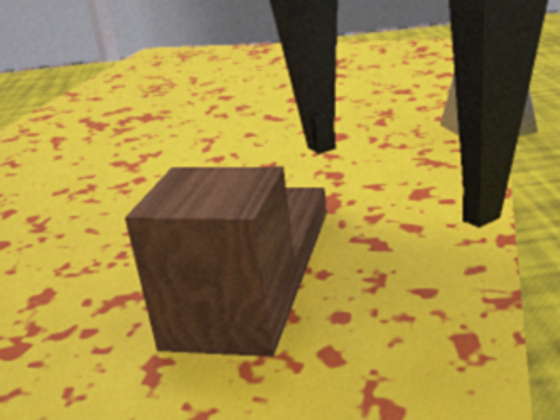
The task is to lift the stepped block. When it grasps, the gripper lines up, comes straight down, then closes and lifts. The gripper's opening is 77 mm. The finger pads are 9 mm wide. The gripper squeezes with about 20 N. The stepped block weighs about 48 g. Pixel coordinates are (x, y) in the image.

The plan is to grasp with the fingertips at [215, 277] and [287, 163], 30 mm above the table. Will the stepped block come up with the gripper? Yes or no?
Yes
